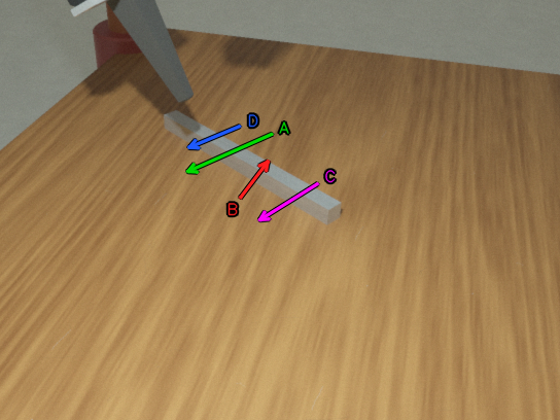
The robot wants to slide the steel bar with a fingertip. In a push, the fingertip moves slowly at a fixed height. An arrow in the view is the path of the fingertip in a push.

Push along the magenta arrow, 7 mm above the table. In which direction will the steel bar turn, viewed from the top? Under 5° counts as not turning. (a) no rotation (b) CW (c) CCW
b
